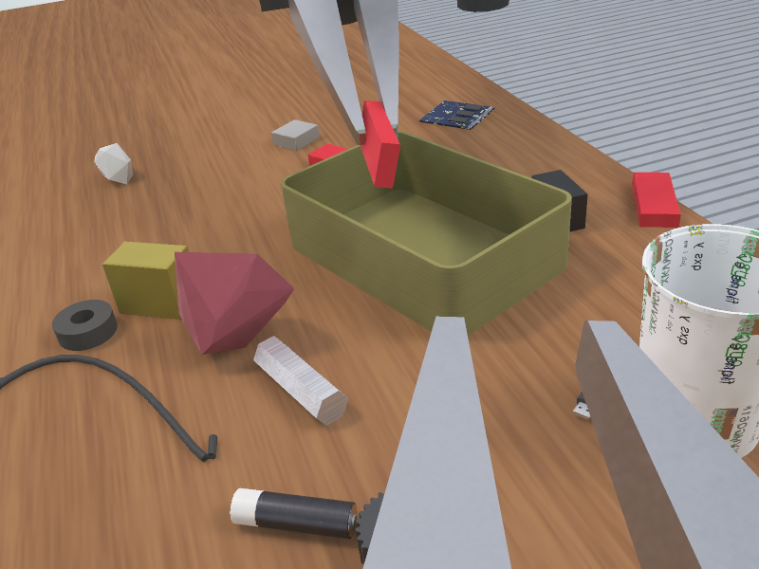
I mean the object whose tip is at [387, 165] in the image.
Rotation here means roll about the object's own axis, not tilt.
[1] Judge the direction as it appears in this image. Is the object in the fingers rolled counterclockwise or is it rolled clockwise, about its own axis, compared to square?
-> clockwise
